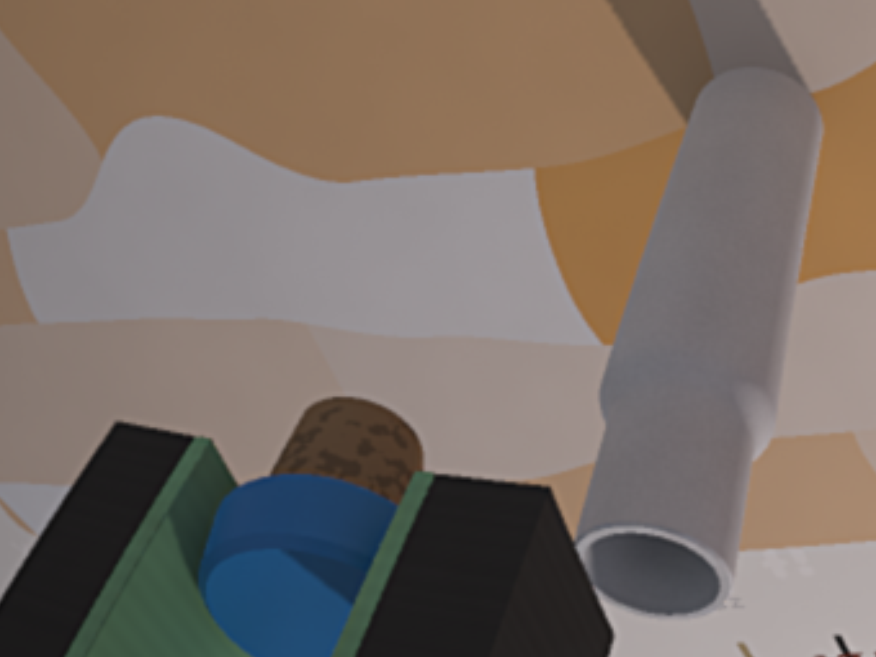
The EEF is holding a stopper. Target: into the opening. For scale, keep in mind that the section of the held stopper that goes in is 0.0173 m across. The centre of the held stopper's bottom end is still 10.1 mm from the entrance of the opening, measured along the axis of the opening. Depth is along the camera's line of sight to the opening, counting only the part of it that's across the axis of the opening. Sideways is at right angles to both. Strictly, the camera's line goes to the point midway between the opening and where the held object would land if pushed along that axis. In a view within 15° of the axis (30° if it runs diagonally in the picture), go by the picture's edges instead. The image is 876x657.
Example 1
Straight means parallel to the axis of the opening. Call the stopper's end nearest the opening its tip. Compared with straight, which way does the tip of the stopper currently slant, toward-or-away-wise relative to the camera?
Away from the camera
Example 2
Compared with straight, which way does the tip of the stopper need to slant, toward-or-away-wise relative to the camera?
Toward the camera
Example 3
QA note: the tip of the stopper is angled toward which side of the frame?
Left
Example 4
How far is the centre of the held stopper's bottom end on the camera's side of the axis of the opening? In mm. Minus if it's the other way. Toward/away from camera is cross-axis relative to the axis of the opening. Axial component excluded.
+18.6
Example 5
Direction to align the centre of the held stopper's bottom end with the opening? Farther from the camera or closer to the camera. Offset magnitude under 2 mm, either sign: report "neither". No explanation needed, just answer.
Farther
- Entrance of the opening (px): (650, 575)
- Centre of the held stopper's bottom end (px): (360, 444)
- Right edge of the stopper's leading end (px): (422, 462)
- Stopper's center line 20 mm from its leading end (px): (325, 596)
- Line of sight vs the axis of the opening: 56 degrees
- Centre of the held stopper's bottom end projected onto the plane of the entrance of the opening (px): (392, 378)
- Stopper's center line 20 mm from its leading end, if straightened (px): (293, 595)
